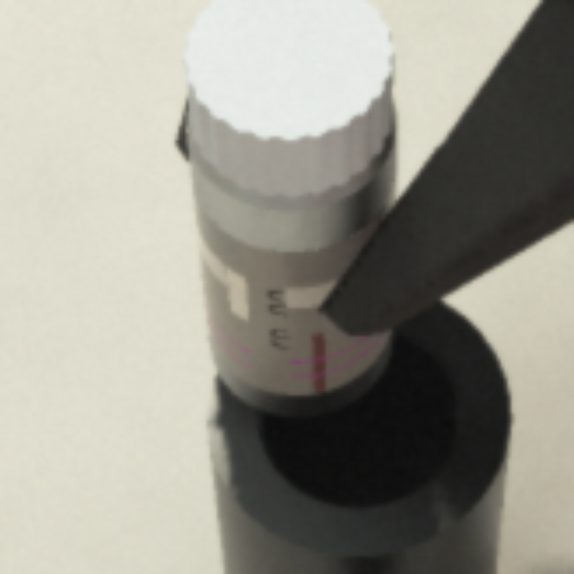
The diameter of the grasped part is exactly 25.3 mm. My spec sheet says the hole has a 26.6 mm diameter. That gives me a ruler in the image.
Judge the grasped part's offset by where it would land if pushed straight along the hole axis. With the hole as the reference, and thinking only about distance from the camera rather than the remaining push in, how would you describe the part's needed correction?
Closer to the camera

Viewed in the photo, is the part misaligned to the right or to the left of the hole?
Left

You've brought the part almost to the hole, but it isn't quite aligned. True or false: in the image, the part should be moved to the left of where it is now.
False
